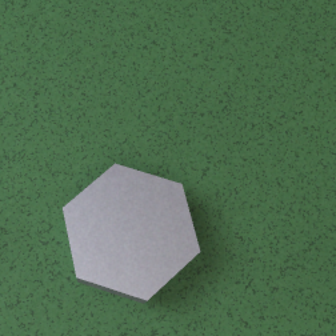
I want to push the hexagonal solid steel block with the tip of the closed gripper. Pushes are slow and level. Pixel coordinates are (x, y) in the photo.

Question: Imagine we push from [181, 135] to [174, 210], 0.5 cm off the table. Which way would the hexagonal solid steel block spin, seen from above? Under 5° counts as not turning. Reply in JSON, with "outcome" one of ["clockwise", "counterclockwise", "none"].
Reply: {"outcome": "clockwise"}
